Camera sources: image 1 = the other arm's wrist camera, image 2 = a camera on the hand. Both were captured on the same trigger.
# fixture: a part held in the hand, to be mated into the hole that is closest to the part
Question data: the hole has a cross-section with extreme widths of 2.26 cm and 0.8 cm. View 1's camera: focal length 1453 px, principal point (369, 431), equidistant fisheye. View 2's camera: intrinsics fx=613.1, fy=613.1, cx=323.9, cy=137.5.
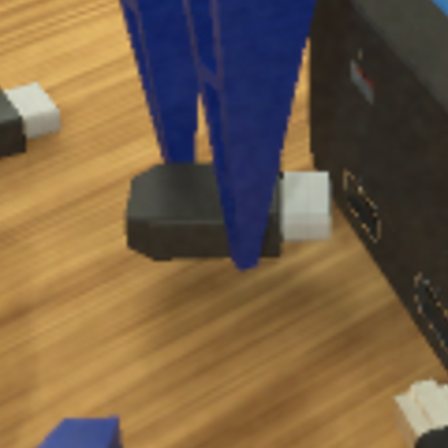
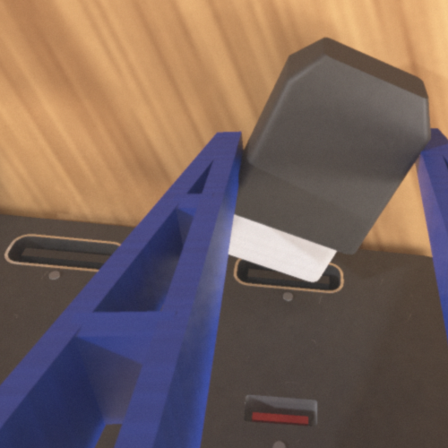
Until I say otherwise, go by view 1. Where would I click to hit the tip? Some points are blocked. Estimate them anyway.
(330, 205)
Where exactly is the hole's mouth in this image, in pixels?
(360, 205)
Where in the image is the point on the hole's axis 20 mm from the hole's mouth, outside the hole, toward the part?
(279, 220)
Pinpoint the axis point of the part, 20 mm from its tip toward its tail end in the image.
(242, 207)
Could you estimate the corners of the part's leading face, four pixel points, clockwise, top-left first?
(329, 166), (330, 216), (331, 245), (329, 194)
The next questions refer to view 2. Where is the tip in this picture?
(269, 255)
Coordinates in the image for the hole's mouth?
(289, 273)
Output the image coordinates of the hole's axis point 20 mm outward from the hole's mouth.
(299, 201)
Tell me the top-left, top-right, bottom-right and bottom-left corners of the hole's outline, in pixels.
(239, 255), (340, 265), (341, 292), (234, 282)
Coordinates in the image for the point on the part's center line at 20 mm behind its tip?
(311, 182)
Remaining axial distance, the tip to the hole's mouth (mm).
9.2 mm
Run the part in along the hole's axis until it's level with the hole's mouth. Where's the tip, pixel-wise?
(265, 287)
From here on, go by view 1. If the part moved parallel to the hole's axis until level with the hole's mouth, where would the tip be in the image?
(367, 198)
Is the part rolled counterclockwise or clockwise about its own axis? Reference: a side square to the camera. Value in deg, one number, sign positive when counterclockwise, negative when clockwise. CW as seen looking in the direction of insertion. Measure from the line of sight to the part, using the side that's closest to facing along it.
-31
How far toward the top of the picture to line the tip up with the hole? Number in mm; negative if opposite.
-1.4
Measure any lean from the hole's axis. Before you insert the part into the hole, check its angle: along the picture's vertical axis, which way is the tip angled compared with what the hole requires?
Down
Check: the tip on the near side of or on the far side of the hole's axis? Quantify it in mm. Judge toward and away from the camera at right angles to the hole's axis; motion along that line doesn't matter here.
6.5 mm to the near side
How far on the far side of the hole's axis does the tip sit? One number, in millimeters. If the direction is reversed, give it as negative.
-6.5
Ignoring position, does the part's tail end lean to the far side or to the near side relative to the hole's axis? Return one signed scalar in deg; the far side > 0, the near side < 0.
15
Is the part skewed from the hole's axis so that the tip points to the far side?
No
